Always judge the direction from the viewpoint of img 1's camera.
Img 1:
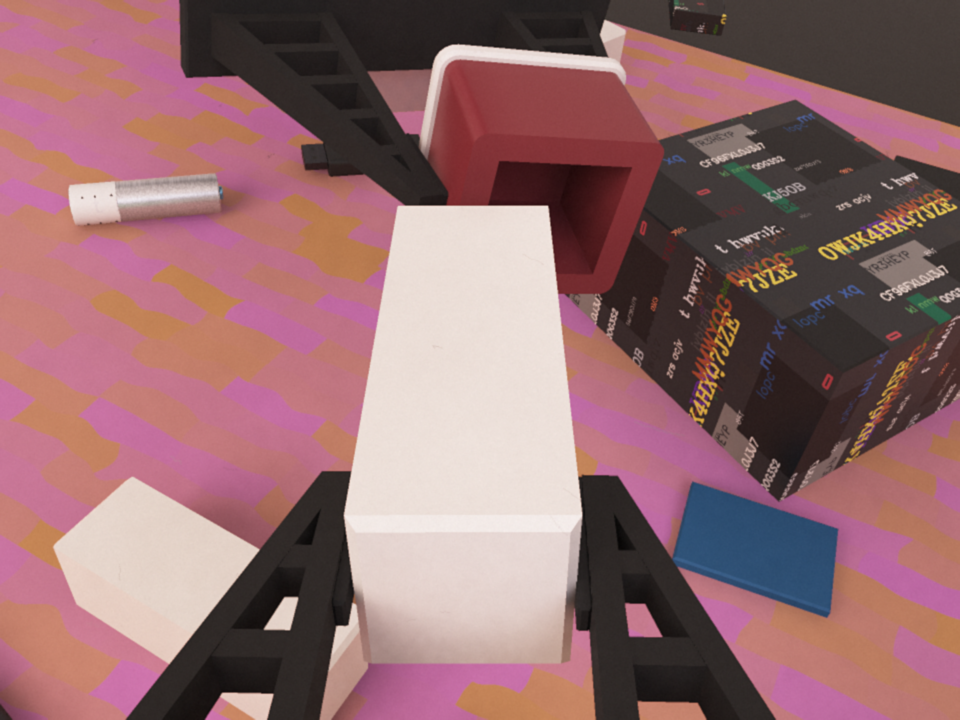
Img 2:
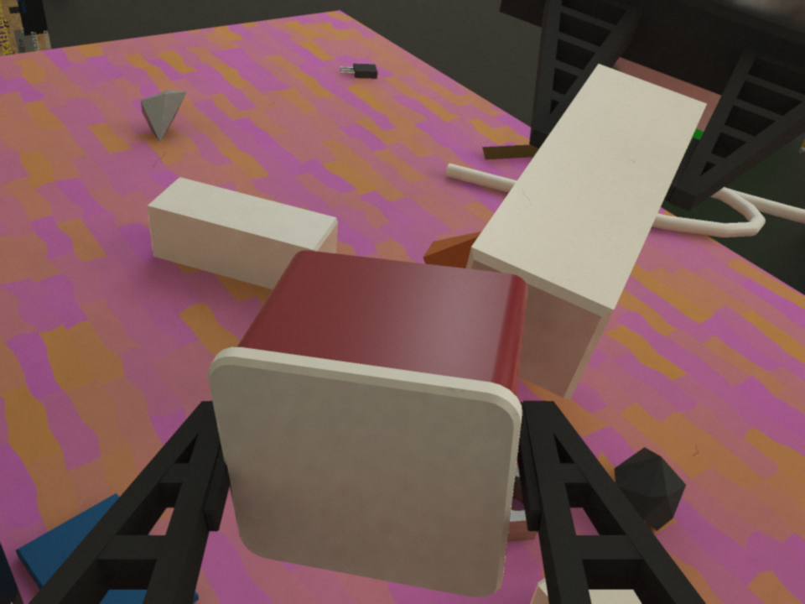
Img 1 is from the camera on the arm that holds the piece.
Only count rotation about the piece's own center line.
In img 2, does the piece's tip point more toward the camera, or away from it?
toward

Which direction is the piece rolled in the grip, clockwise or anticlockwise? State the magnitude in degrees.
0°
